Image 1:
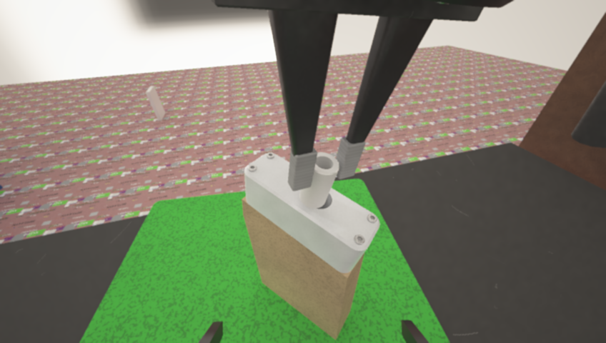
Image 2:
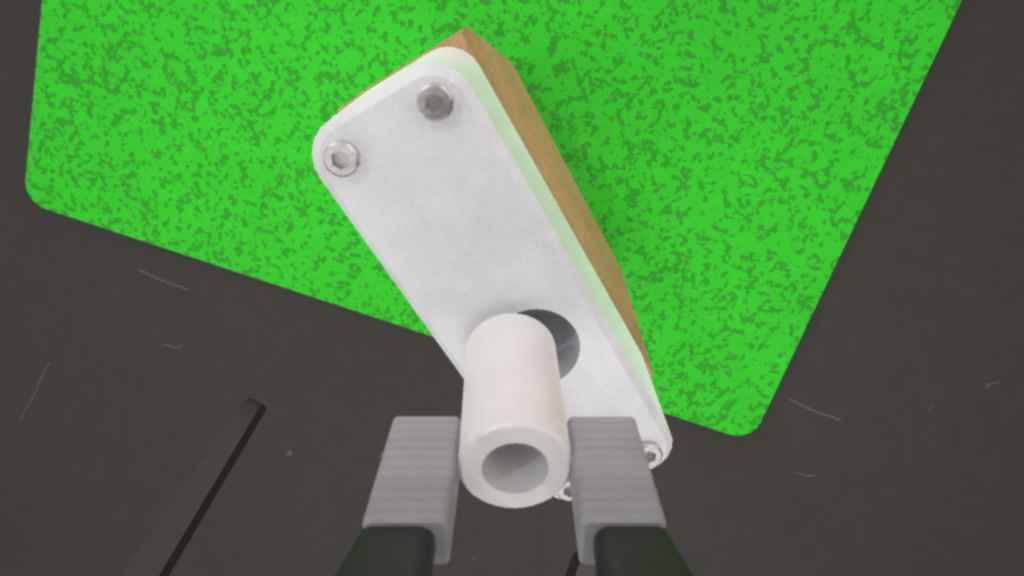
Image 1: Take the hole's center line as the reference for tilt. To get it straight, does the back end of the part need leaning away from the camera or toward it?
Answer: Away from the camera
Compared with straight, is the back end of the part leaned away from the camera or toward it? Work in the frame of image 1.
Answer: Toward the camera
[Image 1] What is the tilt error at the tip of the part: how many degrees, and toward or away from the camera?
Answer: 2° away from the camera
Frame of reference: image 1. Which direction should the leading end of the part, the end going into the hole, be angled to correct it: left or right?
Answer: right
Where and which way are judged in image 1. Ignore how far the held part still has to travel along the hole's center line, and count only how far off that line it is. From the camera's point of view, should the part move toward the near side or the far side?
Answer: Toward the far side.
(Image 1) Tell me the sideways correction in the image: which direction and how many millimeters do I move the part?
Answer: Right, 3.7 mm
